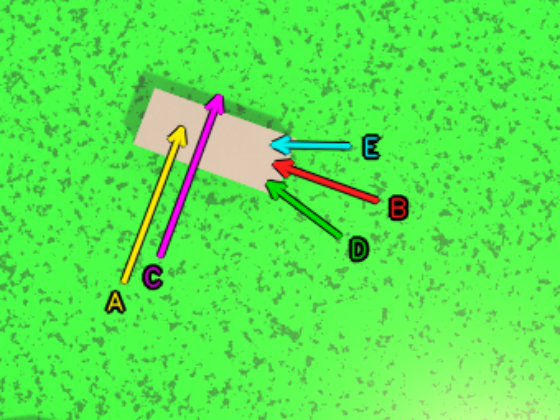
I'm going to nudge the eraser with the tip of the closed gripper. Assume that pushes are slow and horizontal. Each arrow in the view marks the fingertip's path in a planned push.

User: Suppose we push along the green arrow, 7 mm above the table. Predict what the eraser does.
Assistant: It slides along with almost no turn.
